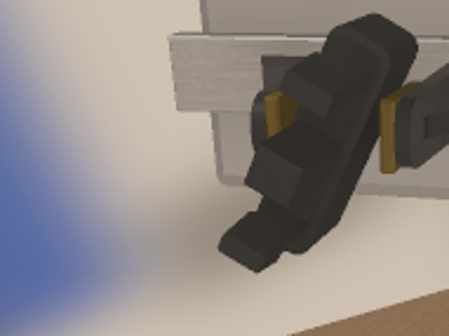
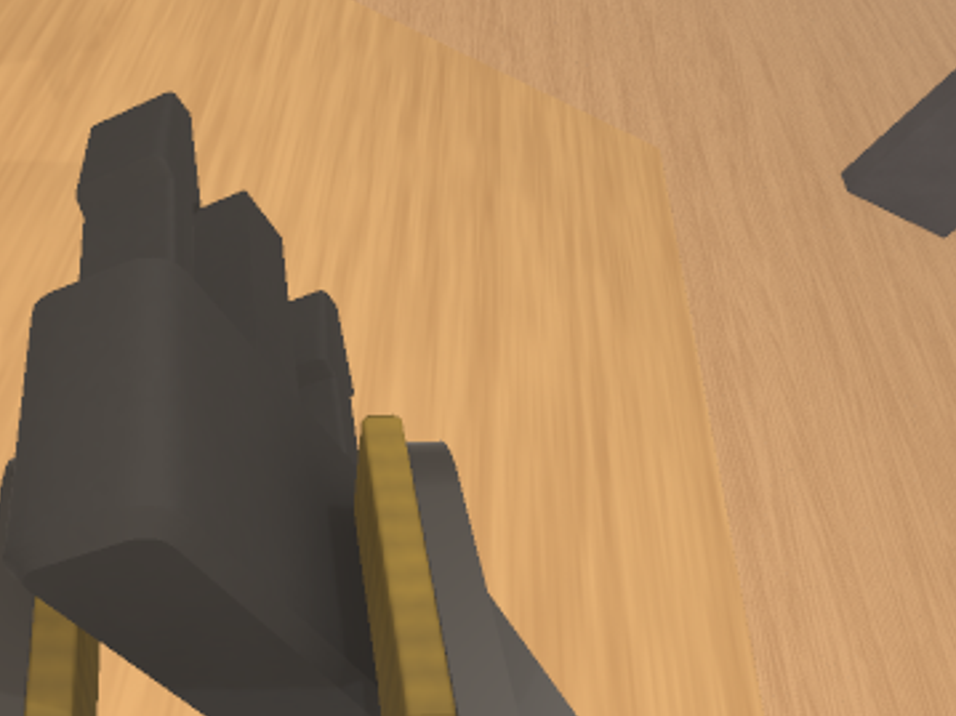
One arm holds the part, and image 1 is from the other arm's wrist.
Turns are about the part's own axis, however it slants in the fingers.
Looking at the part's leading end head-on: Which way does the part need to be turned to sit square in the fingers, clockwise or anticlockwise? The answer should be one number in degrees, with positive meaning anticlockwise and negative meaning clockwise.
27
